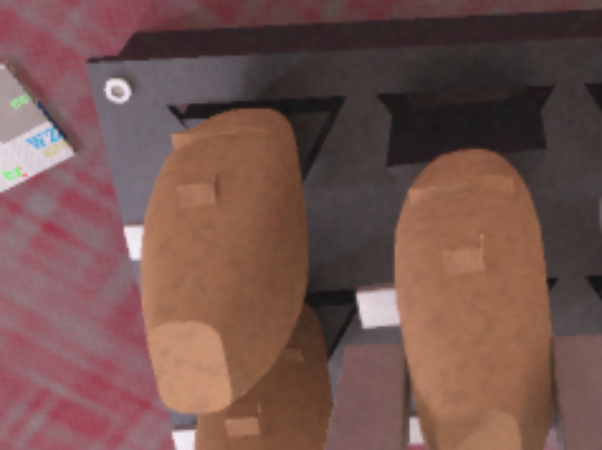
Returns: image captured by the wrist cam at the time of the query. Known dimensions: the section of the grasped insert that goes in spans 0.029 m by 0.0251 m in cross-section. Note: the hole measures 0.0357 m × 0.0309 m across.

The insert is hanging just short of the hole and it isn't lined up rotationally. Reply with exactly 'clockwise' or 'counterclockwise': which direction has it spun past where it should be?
counterclockwise
